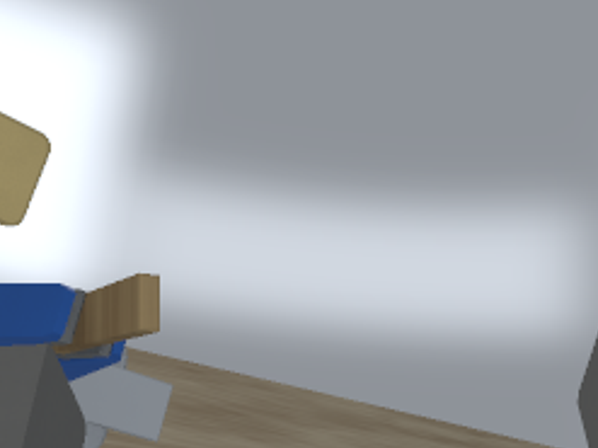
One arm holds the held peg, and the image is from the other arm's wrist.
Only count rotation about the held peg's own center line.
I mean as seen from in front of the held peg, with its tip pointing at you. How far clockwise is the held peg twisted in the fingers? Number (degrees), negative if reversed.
-15.3
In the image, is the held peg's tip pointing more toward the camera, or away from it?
Toward
